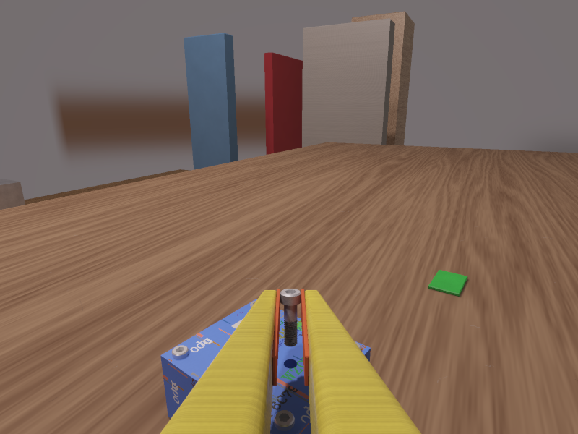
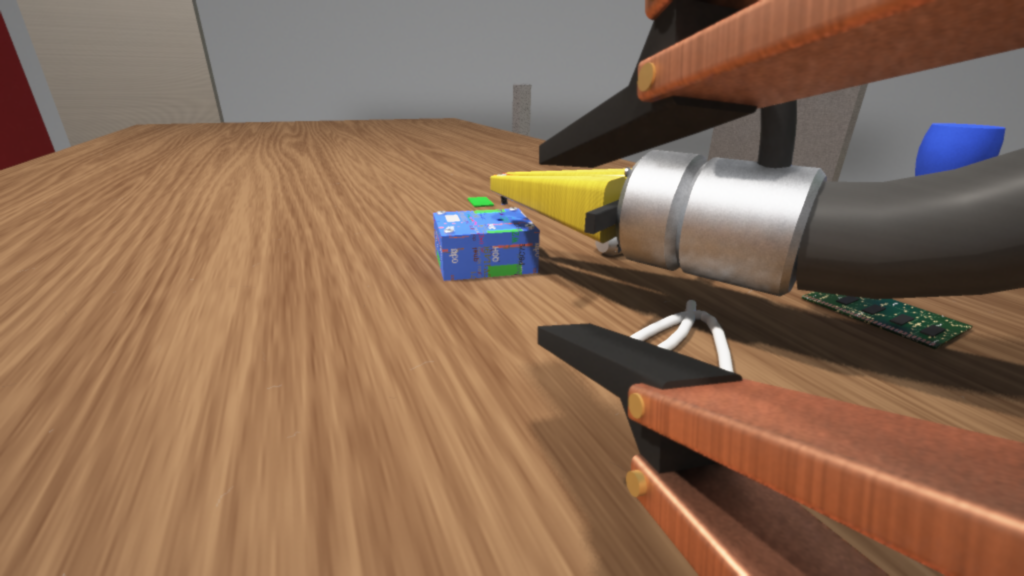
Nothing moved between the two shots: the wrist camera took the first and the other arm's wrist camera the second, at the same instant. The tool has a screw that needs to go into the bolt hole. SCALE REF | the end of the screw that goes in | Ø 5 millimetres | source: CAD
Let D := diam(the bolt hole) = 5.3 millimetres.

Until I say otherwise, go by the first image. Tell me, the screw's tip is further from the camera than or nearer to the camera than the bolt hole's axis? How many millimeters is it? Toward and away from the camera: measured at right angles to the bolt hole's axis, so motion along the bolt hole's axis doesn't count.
nearer, 3.7 mm
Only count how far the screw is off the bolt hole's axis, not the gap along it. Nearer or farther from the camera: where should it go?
farther
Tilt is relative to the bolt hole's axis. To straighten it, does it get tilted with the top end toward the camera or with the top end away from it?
Top toward
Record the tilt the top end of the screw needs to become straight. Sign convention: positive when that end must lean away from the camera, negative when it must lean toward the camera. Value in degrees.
-9°
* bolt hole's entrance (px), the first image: [290, 363]
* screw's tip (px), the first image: [290, 343]
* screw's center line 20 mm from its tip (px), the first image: [290, 291]
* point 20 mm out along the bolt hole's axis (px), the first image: [290, 318]
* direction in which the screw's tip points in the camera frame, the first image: [0.00, 0.99, 0.13]
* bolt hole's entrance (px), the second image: [500, 220]
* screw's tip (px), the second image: [504, 204]
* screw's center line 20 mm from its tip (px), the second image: [501, 174]
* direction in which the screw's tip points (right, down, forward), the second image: [0.11, 0.94, 0.33]
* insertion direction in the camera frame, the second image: [-0.01, 0.91, 0.42]
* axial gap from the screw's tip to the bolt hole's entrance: 11.8 mm
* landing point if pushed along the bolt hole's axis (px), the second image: [504, 220]
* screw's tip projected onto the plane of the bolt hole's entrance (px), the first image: [290, 370]
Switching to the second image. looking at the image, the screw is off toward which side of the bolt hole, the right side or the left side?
the right side
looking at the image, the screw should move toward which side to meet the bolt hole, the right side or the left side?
the left side
